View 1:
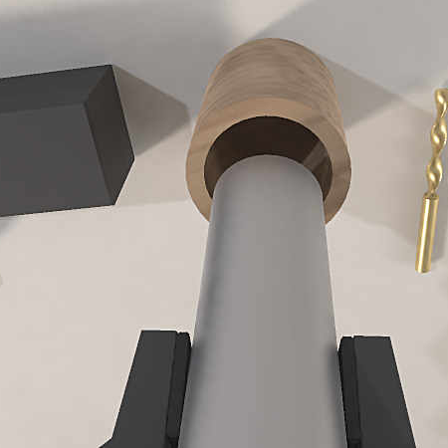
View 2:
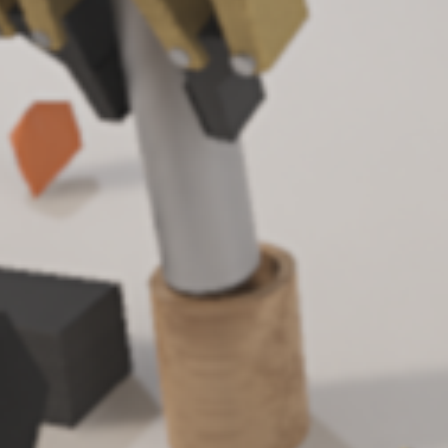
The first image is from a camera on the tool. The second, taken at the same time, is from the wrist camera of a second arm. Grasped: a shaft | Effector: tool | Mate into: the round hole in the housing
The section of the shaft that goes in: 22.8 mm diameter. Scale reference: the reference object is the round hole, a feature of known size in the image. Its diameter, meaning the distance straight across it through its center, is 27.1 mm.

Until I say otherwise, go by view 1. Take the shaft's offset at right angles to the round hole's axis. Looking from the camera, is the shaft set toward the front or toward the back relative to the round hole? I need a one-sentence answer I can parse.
It is set toward the back.
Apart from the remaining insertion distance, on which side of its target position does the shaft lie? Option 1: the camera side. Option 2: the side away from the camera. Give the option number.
2
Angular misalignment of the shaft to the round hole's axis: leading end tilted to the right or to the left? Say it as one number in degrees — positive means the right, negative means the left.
-1
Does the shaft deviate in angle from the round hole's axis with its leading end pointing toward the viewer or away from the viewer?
Toward
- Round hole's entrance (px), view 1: [267, 175]
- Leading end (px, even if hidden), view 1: [267, 196]
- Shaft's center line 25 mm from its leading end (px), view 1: [266, 276]
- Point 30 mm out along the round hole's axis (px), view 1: [264, 256]
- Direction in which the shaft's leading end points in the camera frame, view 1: [0.04, -0.55, 0.83]
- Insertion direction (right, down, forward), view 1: [0.05, -0.47, 0.88]
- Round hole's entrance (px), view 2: [223, 272]
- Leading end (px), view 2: [212, 271]
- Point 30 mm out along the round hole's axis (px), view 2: [210, 153]
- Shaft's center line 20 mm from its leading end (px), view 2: [199, 195]
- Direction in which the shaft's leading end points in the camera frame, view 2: [0.09, 0.93, 0.36]
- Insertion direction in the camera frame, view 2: [0.06, 0.96, 0.27]
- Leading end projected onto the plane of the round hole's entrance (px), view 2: [213, 279]
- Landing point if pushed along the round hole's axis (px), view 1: [267, 191]
